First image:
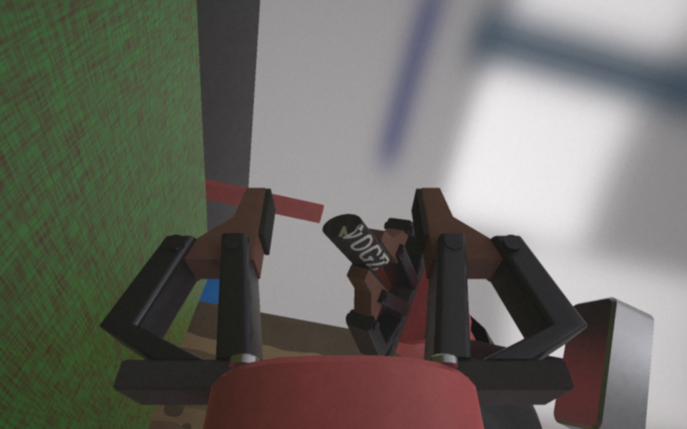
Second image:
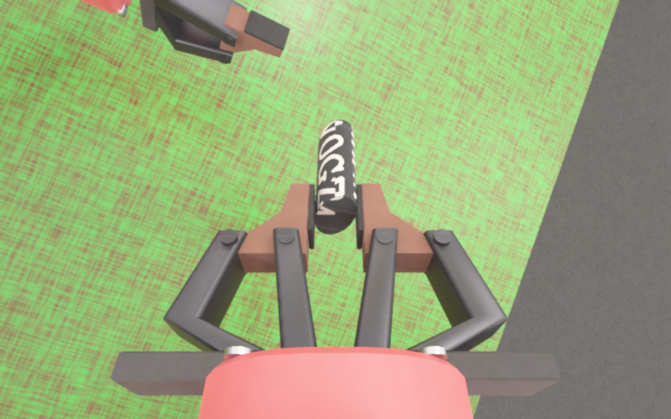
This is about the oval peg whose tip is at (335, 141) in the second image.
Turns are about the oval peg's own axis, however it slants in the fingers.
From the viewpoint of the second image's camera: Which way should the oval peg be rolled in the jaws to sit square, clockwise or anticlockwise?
Anticlockwise

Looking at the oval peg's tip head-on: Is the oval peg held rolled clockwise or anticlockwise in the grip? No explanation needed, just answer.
Anticlockwise

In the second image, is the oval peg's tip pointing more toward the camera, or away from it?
Away

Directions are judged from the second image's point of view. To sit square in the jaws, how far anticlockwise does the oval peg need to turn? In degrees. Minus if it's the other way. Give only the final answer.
18
